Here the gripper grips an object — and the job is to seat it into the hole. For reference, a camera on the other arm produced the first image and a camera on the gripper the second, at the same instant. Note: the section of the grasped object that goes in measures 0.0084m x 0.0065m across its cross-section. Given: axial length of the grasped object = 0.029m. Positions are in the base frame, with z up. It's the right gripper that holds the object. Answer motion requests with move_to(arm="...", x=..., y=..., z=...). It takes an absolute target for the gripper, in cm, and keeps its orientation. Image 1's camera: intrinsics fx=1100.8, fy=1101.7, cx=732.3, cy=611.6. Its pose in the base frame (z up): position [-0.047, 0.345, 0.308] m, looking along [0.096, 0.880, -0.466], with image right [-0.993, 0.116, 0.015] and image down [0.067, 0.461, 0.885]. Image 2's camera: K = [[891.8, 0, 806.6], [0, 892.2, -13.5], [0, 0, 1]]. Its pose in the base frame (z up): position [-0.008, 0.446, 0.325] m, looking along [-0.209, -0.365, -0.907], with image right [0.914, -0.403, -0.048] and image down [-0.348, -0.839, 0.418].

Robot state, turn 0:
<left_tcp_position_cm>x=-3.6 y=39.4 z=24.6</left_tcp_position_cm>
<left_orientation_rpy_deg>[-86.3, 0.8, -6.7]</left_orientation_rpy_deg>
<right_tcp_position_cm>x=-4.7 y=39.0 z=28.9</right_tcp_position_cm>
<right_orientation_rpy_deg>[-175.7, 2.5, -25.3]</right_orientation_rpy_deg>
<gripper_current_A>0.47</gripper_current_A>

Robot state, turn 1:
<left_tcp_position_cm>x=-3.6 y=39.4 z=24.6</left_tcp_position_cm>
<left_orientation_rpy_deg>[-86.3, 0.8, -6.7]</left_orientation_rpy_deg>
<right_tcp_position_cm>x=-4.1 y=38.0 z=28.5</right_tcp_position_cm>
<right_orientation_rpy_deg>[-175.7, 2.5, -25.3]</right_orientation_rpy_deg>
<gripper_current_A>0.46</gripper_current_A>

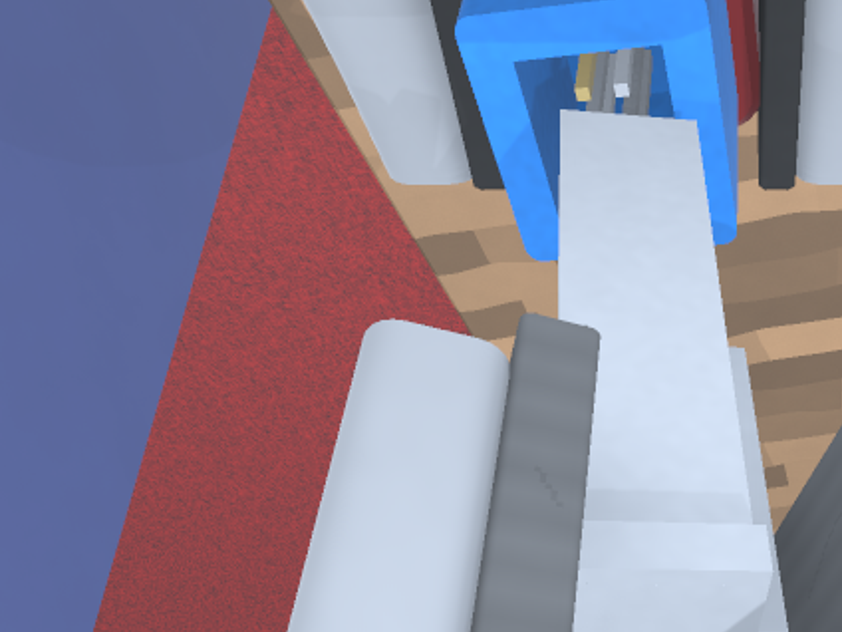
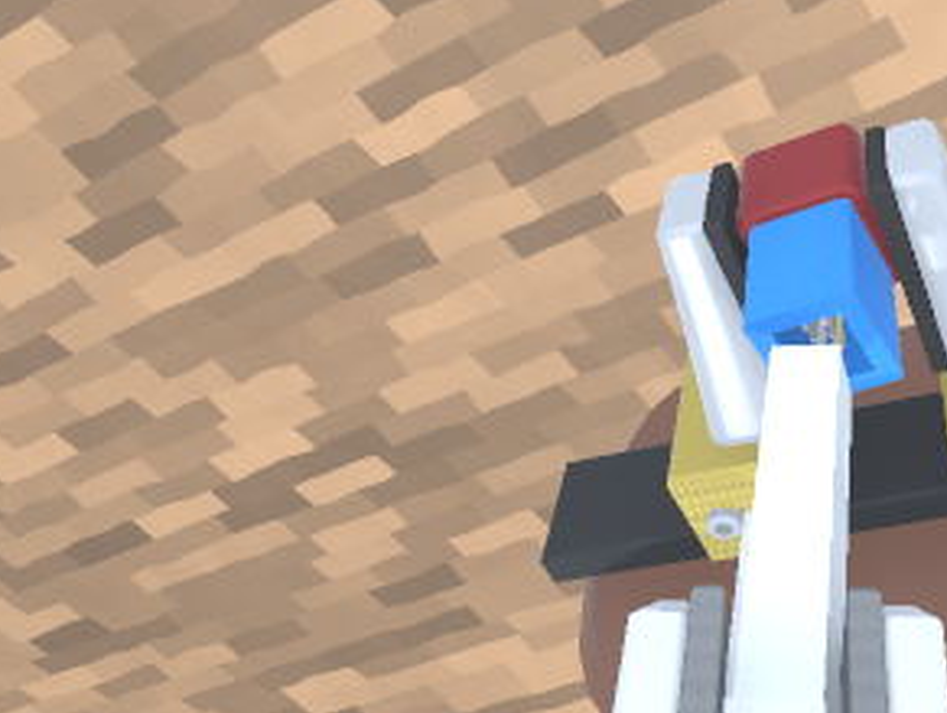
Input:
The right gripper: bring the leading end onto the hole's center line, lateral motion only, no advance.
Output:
move_to(arm="right", x=-4.0, y=37.9, z=28.5)

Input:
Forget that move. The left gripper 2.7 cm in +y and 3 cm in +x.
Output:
move_to(arm="left", x=-0.6, y=42.1, z=24.6)

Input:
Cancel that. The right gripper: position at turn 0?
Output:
x=-4.7 y=39.0 z=28.9

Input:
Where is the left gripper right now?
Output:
x=-3.6 y=39.4 z=24.6

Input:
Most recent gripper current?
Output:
0.46 A
